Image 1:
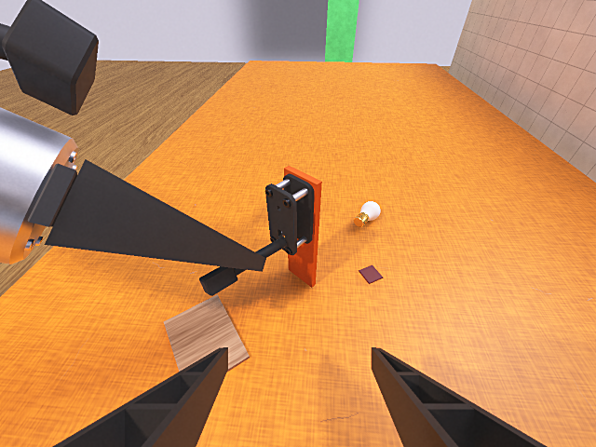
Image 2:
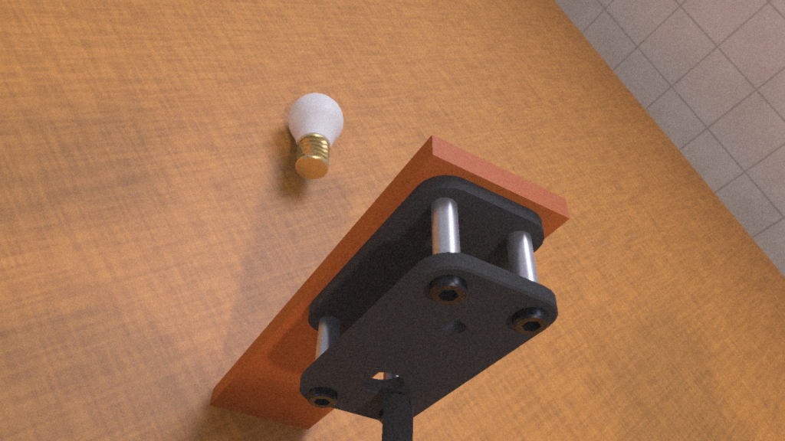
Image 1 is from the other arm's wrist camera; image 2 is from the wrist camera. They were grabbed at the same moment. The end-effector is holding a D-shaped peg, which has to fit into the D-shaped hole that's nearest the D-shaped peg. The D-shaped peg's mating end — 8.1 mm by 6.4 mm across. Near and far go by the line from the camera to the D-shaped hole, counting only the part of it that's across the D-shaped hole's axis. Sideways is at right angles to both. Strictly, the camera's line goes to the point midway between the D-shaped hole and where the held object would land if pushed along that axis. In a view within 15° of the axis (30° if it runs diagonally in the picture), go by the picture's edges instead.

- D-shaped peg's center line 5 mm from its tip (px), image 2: [394, 422]
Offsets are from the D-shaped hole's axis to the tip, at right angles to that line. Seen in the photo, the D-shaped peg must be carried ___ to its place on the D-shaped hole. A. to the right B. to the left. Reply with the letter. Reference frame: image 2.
B
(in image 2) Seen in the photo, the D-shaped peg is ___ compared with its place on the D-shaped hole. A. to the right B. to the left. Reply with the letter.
A
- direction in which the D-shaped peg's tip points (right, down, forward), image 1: [0.73, -0.41, 0.55]
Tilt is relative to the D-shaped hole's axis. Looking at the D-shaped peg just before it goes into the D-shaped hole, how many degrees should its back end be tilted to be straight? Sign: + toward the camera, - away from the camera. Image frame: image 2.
-5°
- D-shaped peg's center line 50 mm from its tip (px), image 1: [228, 273]
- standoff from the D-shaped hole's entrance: 1.5 mm
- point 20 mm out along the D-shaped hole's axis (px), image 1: [261, 248]
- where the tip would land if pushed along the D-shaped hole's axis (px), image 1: [285, 240]
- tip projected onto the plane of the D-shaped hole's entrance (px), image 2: [395, 395]
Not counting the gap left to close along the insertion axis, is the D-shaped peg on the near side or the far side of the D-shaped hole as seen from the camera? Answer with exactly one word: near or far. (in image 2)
far
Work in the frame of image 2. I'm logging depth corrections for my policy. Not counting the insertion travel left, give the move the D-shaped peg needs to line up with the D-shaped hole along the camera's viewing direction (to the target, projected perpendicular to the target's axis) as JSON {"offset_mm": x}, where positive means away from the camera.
{"offset_mm": -5.4}
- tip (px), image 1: [283, 241]
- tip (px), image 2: [394, 401]
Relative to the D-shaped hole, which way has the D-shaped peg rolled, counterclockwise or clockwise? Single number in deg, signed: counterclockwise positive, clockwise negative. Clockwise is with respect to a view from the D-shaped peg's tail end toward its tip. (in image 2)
31
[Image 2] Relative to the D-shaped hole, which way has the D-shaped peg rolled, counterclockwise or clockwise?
counterclockwise
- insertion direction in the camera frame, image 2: [0.02, -0.75, 0.66]
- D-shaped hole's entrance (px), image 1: [280, 234]
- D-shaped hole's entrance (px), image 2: [382, 383]
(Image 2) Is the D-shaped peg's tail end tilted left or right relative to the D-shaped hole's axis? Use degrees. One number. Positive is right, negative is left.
-1
